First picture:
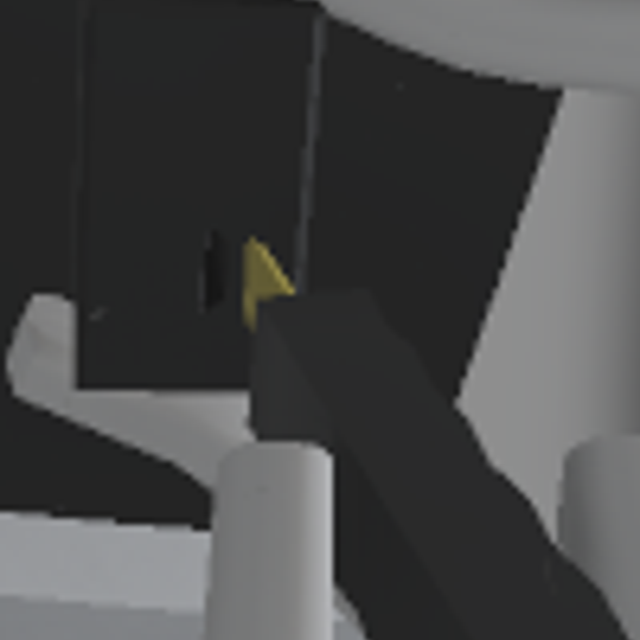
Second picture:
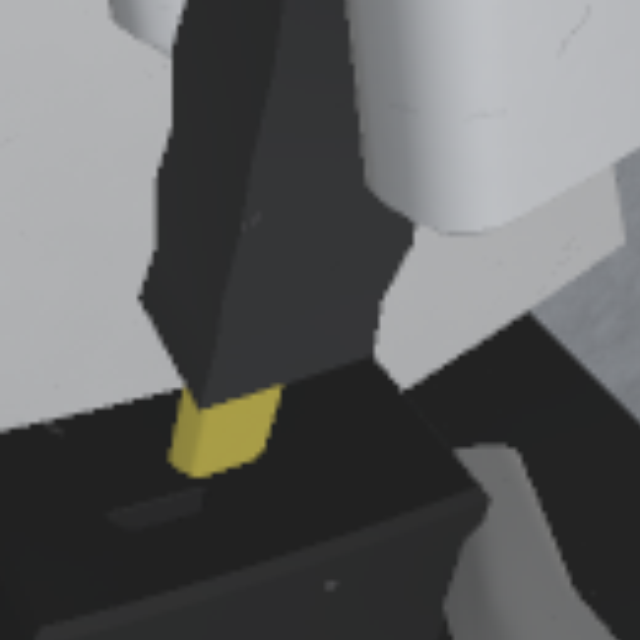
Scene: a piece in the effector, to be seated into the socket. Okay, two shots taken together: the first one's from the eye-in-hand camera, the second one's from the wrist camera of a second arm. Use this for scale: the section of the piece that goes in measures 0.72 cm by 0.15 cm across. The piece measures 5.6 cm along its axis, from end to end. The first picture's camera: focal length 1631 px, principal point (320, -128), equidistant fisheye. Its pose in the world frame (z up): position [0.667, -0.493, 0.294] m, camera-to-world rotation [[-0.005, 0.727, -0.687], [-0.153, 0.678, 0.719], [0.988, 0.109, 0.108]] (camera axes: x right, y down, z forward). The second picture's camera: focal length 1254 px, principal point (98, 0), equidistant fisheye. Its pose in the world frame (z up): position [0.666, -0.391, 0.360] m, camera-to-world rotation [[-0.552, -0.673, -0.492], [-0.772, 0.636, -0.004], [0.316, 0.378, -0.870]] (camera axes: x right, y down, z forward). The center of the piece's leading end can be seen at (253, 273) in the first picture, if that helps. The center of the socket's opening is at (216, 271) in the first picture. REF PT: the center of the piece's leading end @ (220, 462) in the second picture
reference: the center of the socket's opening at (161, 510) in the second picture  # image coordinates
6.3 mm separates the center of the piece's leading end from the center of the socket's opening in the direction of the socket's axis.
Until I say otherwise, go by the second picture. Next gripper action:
Tilt the piece's tail end 3 degrees to the left and 10 degrees away from the viewer, pivoting on its tip. Shift the piece 4 mm to the left and 1 mm away from the viewer. Then push it straight in.
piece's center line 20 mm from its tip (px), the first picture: (332, 398)
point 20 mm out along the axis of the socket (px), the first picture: (240, 382)
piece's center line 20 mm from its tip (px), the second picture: (271, 261)
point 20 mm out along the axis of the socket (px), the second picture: (186, 291)
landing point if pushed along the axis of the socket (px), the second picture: (211, 523)
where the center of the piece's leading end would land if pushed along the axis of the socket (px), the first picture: (245, 242)
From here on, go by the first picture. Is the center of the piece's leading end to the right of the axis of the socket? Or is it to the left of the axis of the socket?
right
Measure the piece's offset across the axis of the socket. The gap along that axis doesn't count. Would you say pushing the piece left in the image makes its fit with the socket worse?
No
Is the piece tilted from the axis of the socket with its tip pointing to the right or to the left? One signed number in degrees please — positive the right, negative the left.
-9
